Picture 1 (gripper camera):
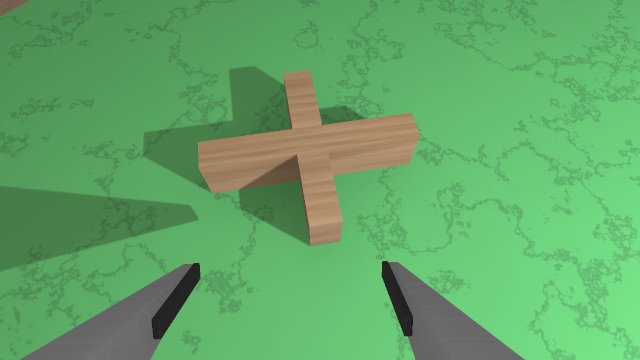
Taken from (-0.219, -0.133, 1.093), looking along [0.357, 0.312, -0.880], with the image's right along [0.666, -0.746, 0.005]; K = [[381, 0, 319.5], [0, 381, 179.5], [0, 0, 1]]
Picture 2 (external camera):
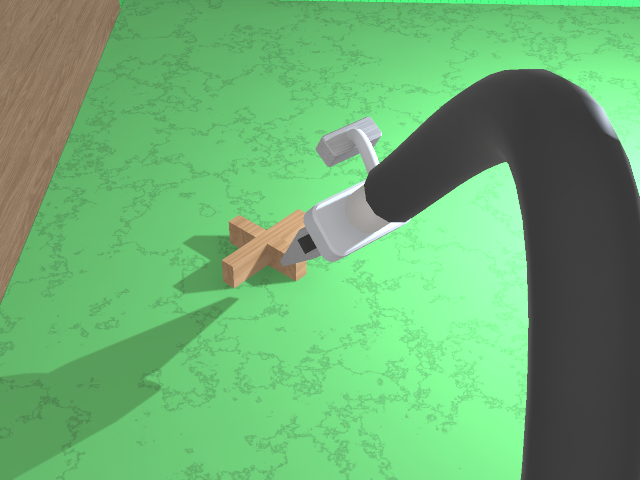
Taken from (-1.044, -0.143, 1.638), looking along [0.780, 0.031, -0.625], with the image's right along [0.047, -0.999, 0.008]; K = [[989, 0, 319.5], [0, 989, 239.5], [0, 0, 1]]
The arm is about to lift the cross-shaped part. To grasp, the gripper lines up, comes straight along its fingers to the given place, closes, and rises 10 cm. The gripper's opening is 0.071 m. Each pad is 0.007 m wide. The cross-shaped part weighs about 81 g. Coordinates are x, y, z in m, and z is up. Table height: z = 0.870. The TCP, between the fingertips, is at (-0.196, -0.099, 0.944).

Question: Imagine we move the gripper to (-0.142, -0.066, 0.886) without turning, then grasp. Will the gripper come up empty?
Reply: No.

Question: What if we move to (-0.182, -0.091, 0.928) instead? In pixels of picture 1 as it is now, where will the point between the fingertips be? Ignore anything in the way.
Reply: (302, 245)

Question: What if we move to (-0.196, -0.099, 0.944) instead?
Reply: (290, 269)
